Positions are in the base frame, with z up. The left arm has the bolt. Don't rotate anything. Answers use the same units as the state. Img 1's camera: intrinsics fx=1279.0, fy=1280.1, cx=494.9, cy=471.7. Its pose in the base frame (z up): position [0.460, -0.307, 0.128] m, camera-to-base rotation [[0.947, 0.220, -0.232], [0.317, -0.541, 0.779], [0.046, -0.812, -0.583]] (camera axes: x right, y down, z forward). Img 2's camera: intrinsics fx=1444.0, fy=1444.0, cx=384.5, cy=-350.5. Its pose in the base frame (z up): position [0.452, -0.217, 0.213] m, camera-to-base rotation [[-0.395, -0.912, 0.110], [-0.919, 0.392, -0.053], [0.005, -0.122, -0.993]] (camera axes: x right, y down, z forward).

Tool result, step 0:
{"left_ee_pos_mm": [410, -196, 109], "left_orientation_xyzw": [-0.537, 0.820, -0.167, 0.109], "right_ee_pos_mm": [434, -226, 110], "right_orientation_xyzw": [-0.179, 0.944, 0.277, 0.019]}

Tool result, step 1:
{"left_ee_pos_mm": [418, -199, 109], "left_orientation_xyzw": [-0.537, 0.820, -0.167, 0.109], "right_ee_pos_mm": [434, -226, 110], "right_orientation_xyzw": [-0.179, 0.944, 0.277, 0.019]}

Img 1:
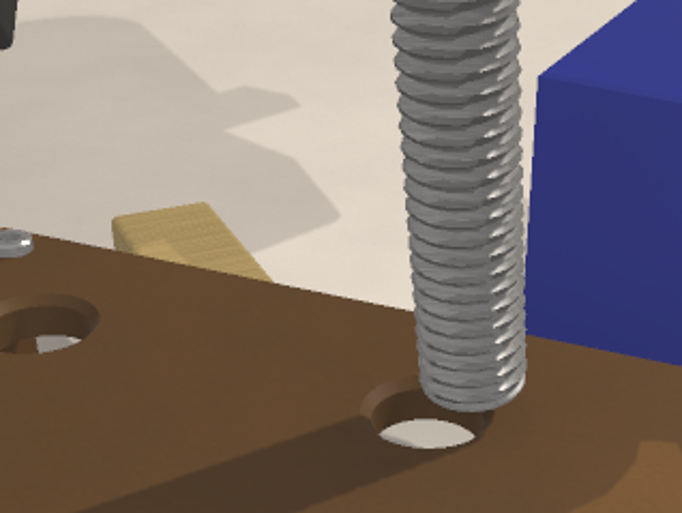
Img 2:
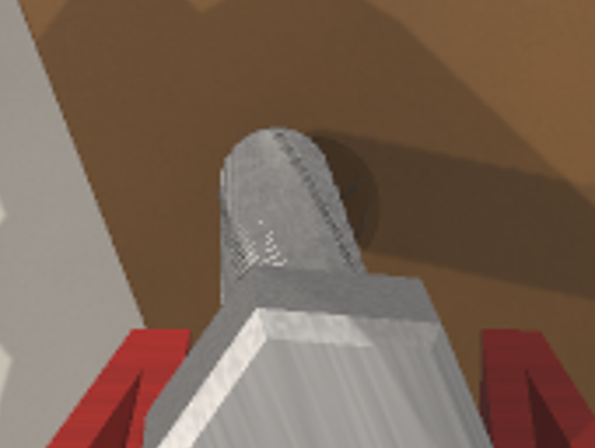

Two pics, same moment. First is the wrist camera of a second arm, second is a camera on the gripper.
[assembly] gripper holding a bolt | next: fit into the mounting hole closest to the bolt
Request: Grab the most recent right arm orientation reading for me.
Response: [-0.179, 0.944, 0.277, 0.019]
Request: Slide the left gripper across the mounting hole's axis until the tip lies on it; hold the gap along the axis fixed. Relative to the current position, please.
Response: [-5, -2, 0]
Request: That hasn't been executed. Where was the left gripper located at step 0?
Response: [410, -196, 109]
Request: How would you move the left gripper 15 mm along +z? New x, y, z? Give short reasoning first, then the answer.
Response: Now at [418, -199, 109]
Move by [0, 0, 15]
x: 418 + 0 = 418
y: -199 + 0 = -199
z: 109 + 15 = 124
Answer: [418, -199, 124]
